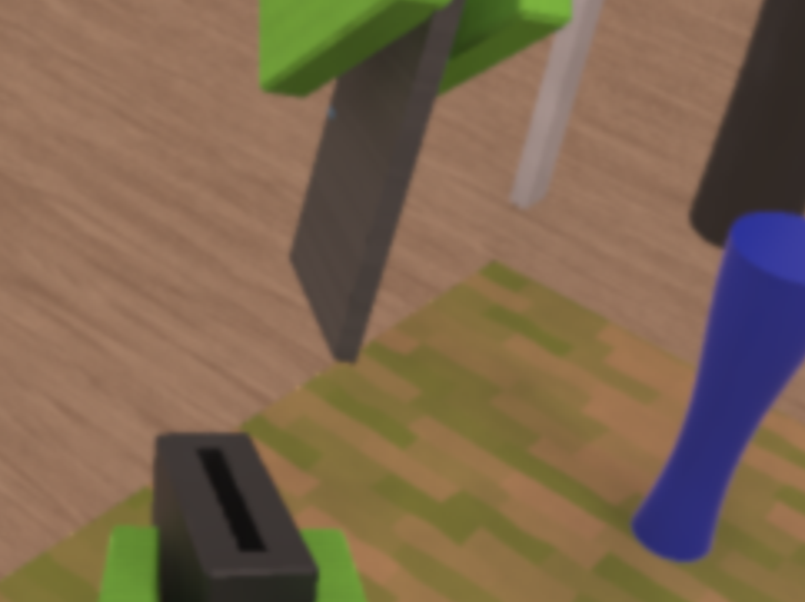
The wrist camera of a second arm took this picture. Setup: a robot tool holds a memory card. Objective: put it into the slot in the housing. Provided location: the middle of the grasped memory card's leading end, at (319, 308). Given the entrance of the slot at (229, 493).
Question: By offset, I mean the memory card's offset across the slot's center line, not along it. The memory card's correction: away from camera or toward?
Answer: Toward the camera.
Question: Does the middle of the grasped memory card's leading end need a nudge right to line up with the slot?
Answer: no
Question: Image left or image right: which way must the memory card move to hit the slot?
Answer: Image left
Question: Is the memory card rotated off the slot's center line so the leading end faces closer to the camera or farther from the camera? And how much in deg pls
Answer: farther, 4 deg
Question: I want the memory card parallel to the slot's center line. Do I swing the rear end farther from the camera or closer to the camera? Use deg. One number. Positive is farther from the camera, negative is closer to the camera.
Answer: 4
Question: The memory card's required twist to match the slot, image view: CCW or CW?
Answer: CCW
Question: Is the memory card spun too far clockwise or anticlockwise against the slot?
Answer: clockwise
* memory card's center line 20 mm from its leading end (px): (378, 98)
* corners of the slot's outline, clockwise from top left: (196, 445), (219, 444), (268, 550), (241, 551)
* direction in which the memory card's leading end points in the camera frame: [-0.21, 0.86, 0.47]
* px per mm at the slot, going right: 10.3
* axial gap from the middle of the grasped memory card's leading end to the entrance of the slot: 19 mm
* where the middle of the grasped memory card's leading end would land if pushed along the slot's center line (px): (304, 489)
